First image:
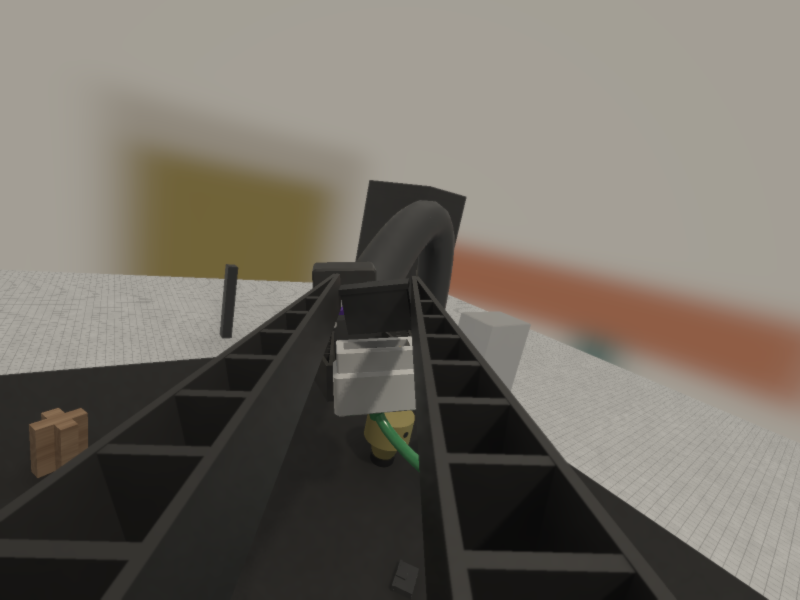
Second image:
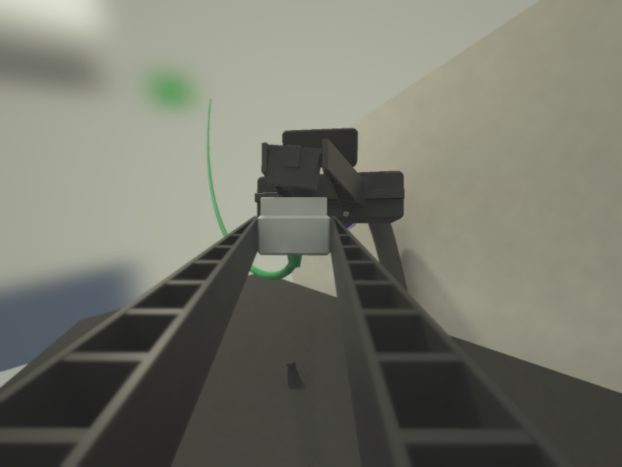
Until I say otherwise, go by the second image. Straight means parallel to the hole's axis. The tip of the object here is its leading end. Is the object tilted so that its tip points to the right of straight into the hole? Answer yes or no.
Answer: no
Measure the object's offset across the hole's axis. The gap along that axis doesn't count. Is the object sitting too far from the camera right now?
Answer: No
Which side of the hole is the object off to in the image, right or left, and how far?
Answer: Left, 1.8 mm
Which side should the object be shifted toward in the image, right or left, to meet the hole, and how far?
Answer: Right, 1.8 mm
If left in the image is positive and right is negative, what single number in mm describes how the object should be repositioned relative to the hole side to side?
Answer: -1.8 mm
